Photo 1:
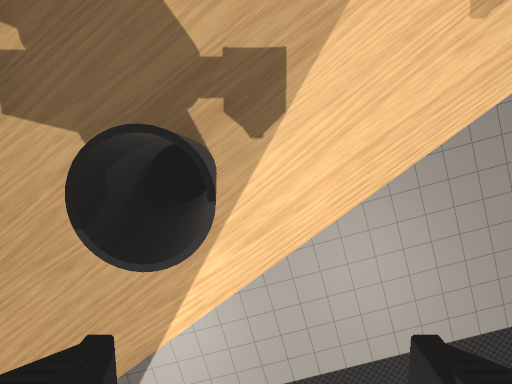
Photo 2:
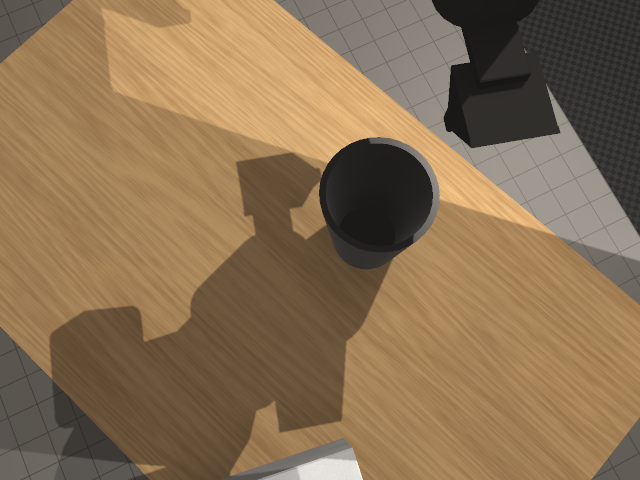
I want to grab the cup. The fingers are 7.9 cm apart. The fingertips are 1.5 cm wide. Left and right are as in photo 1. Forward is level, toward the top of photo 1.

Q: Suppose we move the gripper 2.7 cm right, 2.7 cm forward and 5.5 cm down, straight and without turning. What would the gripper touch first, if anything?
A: Nothing

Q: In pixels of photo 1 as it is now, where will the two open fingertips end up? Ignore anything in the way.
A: (230, 218) and (432, 217)

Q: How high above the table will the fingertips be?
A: 10.0 cm

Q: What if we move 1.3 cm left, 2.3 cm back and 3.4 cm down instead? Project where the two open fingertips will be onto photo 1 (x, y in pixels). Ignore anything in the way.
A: (116, 365) and (334, 366)

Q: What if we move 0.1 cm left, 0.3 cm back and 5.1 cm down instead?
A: (159, 295) and (359, 295)

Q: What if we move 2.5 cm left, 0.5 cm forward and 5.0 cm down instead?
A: (96, 275) and (298, 275)
